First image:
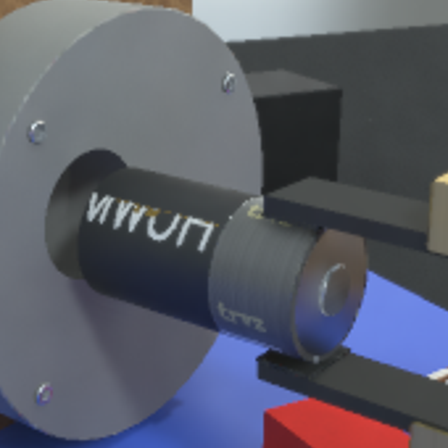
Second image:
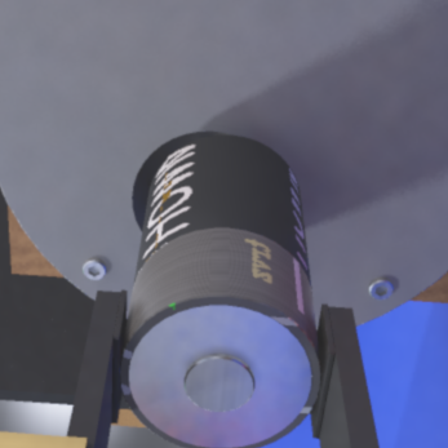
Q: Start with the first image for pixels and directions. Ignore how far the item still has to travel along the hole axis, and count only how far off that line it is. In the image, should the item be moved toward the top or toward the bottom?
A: Top
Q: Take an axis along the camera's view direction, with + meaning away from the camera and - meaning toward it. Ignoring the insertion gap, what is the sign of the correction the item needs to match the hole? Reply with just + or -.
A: -
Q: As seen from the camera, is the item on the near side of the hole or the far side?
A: far
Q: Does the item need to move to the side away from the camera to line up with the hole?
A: No
